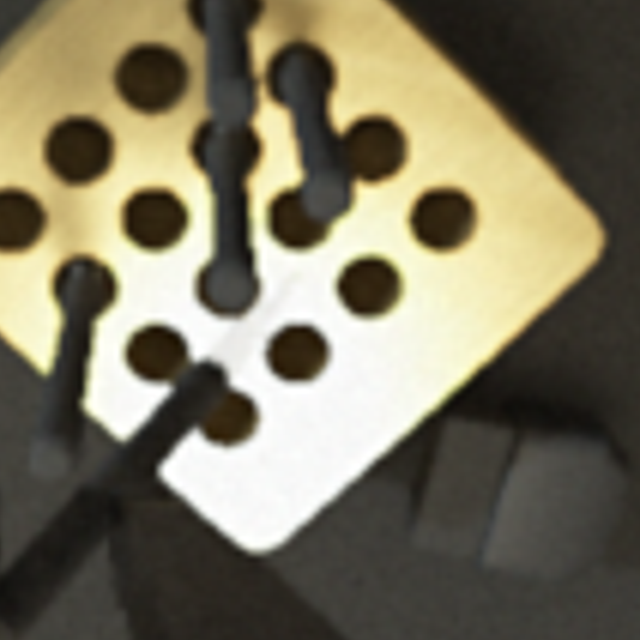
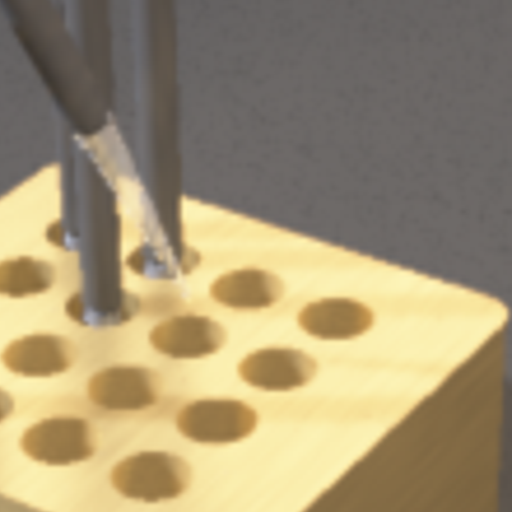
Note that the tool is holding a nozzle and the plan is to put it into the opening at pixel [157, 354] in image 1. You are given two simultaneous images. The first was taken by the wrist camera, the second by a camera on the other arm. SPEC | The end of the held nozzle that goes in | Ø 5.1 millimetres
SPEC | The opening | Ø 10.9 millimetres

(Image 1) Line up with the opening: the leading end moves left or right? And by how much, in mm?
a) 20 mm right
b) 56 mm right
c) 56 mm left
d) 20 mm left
d
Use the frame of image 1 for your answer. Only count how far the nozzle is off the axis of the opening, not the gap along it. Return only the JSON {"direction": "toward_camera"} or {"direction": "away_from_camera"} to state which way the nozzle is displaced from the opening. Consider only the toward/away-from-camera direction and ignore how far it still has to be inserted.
{"direction": "toward_camera"}
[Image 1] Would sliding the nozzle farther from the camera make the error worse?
No
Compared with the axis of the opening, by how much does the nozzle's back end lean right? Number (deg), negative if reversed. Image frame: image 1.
-22
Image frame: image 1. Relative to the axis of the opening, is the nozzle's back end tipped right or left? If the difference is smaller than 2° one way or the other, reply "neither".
left
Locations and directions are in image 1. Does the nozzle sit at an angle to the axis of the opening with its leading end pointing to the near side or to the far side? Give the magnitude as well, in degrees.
near side, 5°
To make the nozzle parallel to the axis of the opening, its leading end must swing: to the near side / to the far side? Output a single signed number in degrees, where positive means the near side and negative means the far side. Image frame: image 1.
-5
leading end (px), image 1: (297, 275)
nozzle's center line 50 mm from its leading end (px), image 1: (152, 443)
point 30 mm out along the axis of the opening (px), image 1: (152, 438)
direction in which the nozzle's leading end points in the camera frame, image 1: [0.44, -0.50, 0.74]
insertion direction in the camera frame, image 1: [0.08, -0.46, 0.89]
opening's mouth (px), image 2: (61, 440)
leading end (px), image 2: (188, 296)
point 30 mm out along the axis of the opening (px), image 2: (47, 241)
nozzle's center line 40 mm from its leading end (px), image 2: (64, 72)
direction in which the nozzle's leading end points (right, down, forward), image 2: [0.39, 0.65, 0.66]
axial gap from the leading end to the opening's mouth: 10 mm
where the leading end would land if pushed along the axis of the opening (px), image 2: (190, 357)
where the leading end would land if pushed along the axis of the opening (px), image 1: (294, 253)
